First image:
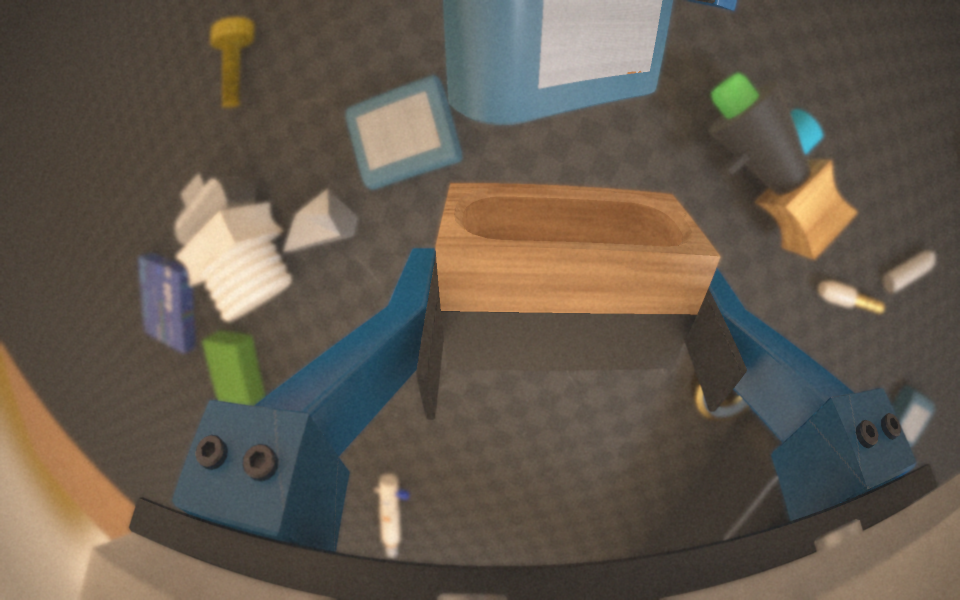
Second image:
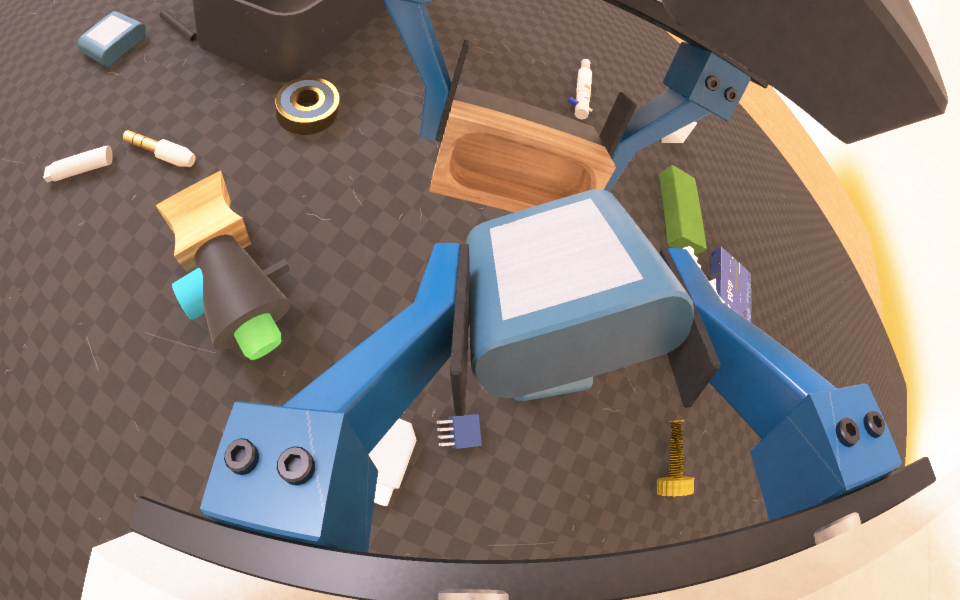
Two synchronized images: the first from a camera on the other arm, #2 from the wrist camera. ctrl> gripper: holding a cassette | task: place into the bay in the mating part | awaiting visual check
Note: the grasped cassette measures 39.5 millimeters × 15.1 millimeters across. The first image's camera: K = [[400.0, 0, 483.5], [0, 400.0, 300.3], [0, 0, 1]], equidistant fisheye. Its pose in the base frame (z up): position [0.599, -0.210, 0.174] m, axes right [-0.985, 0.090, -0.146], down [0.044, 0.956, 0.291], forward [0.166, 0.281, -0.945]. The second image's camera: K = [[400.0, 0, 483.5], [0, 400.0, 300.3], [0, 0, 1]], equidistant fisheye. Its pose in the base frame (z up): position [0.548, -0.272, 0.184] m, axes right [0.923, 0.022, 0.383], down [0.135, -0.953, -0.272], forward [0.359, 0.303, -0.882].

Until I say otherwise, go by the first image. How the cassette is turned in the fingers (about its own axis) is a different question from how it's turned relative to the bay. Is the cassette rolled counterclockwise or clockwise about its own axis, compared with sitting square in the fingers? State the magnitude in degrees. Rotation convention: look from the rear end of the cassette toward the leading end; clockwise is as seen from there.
18.5 degrees counterclockwise
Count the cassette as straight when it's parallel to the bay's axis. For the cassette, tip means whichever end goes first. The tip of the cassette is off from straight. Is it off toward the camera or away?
away
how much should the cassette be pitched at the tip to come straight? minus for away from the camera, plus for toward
+10.3°
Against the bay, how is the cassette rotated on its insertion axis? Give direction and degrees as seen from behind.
Anticlockwise 35.0°
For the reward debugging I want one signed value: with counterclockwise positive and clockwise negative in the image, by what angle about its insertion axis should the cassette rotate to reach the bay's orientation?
-35.0°
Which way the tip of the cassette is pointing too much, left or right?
It points too much to the left.
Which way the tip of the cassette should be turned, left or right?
It should be turned to the right.
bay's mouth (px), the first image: (577,212)
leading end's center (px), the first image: (563,91)
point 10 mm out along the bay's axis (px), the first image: (583,163)
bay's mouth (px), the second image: (522,177)
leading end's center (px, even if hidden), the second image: (544,230)
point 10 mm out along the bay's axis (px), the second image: (525,195)
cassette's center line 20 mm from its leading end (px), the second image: (561,275)
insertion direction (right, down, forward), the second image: [0.00, -0.74, 0.67]
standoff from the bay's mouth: 22.5 mm
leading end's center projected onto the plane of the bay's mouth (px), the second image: (535,183)
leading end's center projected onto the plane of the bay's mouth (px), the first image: (553,209)
